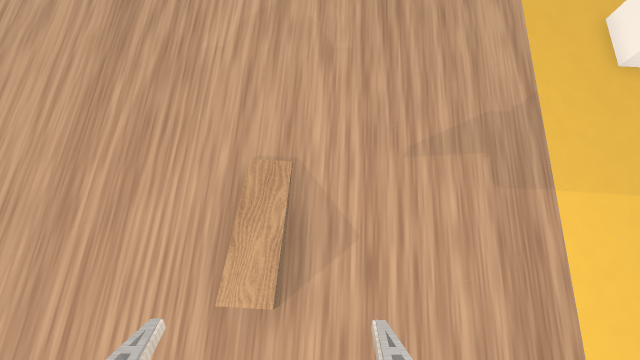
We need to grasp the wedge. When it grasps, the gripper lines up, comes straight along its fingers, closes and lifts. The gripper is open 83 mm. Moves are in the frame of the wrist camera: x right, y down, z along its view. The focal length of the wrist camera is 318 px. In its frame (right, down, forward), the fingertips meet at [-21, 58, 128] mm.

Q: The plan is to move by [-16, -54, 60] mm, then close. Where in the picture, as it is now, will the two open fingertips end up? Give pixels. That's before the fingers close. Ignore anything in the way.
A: [187, 185] and [327, 186]

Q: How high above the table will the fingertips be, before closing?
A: 41 mm

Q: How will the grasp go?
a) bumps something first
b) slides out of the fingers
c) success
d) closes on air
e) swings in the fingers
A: d

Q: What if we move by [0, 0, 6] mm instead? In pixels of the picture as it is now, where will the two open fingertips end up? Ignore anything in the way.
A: [171, 316] and [369, 317]
